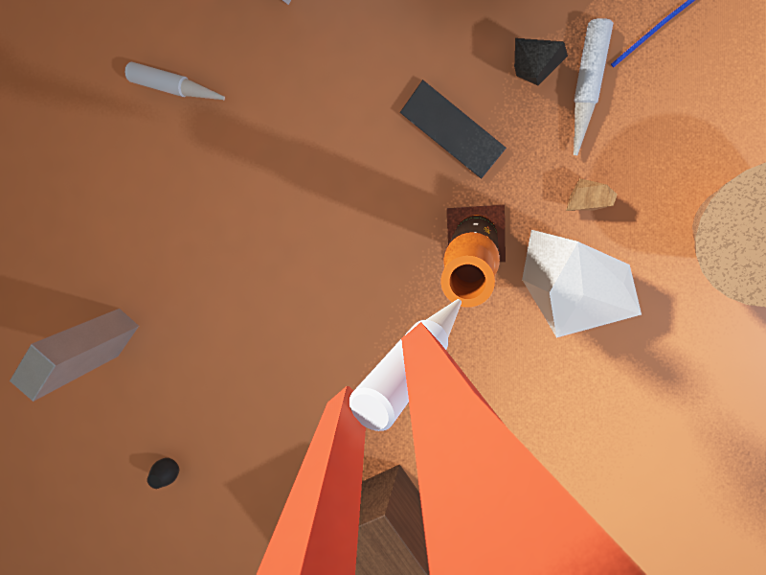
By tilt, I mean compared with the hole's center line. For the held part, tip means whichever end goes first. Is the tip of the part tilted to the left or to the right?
The tip is tilted to the right.
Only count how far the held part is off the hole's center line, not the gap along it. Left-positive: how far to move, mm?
-2 mm
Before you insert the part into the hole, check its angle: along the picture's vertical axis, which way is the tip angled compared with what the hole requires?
Up
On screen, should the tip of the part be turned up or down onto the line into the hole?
down
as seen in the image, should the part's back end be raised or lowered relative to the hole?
it should be raised.
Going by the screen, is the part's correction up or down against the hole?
The correction is up on the screen.
